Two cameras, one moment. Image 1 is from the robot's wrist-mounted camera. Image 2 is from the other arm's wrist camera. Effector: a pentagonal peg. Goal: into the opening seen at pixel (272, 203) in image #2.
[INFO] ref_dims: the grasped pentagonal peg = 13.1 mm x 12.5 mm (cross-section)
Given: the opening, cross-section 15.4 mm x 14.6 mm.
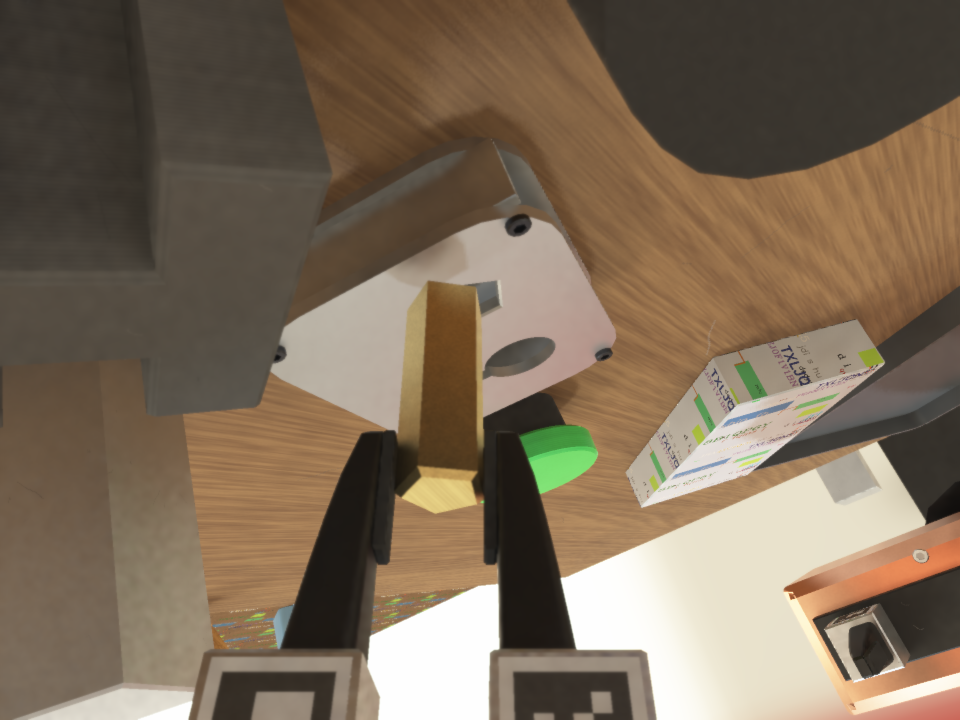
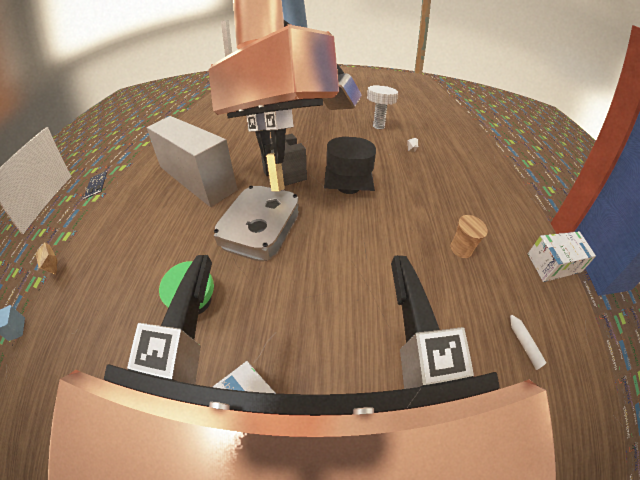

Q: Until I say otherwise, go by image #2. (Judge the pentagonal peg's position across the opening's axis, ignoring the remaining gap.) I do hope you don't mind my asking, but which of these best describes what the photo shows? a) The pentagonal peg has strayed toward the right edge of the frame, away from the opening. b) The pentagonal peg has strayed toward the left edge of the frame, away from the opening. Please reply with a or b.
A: a

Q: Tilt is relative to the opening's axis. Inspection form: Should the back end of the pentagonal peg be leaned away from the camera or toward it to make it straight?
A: The back end should be leaned 21° toward the camera.

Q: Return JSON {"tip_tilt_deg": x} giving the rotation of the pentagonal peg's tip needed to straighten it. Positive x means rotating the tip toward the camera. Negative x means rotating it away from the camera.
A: {"tip_tilt_deg": -21}

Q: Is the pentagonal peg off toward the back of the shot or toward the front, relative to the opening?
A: Toward the back
